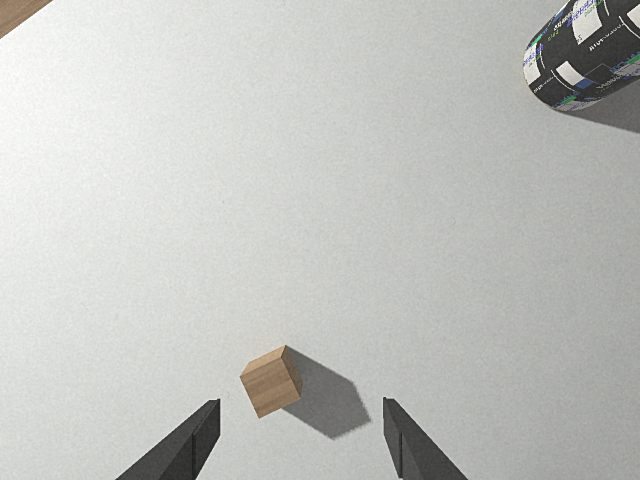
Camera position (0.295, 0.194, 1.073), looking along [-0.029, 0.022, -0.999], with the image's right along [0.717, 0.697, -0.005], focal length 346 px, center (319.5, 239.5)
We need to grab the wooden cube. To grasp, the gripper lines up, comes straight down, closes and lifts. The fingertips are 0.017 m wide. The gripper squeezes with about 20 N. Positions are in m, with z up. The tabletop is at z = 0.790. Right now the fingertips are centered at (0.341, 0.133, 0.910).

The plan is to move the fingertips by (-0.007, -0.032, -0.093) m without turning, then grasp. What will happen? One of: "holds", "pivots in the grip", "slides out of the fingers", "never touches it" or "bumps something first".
holds

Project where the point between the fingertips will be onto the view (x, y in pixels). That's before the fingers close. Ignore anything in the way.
(271, 380)

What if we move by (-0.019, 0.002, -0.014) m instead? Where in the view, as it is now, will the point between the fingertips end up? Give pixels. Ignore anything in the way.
(279, 373)

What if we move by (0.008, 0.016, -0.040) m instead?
(335, 373)
